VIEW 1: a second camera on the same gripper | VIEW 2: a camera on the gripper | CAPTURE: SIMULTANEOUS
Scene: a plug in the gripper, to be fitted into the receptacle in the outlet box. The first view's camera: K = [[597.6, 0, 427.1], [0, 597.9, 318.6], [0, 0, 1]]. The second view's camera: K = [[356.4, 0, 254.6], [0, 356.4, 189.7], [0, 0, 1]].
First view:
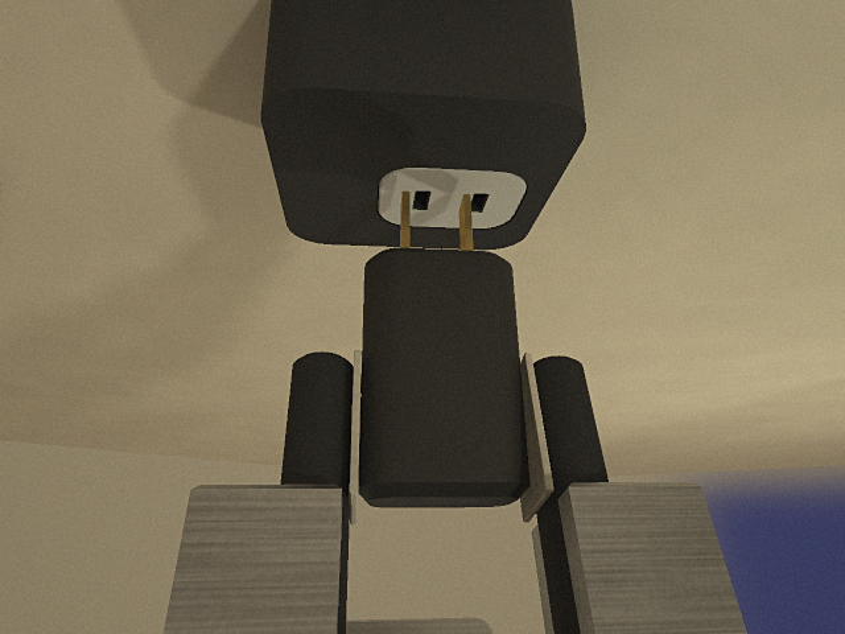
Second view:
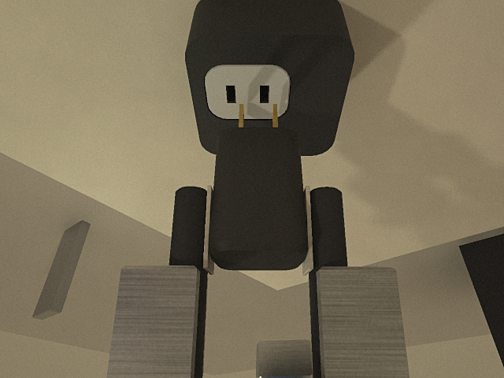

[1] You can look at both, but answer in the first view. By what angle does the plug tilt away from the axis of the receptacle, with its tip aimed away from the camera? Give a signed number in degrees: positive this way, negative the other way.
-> 4
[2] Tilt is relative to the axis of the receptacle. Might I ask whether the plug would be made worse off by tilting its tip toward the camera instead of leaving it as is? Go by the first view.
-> No
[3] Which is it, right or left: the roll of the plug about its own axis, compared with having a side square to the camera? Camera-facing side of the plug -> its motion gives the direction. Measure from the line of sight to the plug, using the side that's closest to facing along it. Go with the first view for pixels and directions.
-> right
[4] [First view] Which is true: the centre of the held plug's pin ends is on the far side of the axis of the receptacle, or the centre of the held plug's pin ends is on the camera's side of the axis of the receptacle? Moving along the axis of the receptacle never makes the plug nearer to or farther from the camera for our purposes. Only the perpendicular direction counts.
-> camera's side
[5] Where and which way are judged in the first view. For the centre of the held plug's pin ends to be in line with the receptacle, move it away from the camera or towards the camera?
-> away
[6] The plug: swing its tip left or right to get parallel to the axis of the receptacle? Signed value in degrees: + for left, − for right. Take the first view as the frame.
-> 0
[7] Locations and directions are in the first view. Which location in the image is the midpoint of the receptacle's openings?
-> [449, 201]
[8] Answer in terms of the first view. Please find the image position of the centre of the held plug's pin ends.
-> [434, 200]
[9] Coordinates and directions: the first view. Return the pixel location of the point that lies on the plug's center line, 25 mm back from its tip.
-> [437, 307]
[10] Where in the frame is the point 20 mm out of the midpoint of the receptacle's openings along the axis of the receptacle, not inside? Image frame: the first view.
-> [452, 285]
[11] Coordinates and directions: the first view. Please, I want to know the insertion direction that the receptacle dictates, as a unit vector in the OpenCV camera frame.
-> [-0.01, -0.95, 0.32]
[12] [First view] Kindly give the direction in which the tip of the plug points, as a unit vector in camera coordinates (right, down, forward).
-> [-0.02, -0.92, 0.39]
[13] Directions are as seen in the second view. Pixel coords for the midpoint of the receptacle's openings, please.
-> [247, 94]
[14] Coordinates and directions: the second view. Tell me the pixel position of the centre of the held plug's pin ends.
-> [258, 109]
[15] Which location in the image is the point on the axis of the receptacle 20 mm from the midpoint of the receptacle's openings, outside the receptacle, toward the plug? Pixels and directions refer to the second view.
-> [246, 131]
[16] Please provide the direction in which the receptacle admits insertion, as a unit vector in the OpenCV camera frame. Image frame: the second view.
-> [0.01, -0.80, 0.60]
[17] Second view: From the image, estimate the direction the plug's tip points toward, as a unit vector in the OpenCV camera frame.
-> [0.00, -0.85, 0.53]
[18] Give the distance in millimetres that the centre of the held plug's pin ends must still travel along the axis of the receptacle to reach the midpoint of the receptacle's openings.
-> 3 mm
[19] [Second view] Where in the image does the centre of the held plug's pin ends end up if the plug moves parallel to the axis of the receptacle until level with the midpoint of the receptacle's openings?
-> [258, 104]
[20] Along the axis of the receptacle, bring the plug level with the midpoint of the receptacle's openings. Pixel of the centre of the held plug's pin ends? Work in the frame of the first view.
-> [434, 189]
